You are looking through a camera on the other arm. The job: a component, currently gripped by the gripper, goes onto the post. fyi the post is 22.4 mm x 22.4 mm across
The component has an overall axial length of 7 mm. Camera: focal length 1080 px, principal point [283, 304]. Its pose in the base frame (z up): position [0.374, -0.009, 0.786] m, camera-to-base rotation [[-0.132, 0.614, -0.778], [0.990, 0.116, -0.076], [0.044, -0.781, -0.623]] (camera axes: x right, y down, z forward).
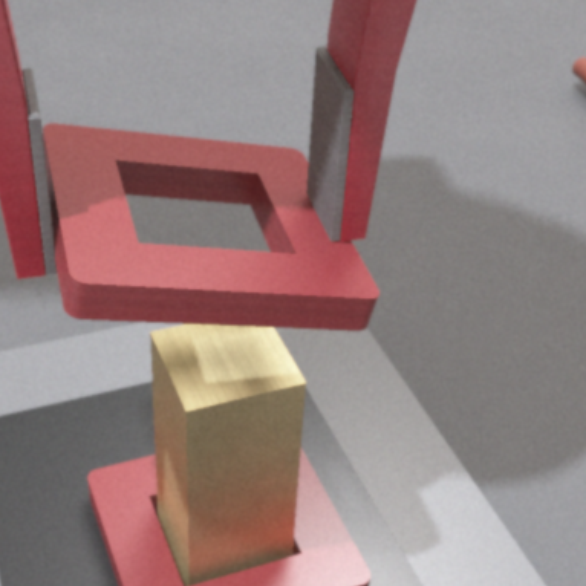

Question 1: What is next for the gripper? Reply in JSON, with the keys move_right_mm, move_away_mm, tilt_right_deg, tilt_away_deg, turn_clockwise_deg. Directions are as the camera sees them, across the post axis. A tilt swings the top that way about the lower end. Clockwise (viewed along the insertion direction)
{"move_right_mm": 5.5, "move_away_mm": 2.0, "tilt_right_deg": -12, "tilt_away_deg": -4, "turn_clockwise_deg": -7}

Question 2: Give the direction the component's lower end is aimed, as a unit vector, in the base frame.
[0.10, -0.19, -0.98]

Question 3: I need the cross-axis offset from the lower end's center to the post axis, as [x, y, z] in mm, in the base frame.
[-3.0, 5.0, 0.0]

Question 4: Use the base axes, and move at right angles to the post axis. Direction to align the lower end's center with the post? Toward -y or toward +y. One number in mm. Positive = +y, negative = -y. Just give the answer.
+5

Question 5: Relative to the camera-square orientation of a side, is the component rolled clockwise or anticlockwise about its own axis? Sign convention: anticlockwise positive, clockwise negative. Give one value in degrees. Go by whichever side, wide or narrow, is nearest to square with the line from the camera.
+18
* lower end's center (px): [195, 239]
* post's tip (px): [226, 356]
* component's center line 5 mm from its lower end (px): [201, 213]
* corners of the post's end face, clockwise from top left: [150, 332], [261, 308], [306, 382], [186, 411]
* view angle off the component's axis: 59°
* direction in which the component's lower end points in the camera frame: [-0.24, 0.80, 0.54]

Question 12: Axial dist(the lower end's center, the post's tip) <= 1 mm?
no
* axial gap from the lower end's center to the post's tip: 28 mm
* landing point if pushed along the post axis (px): [196, 364]
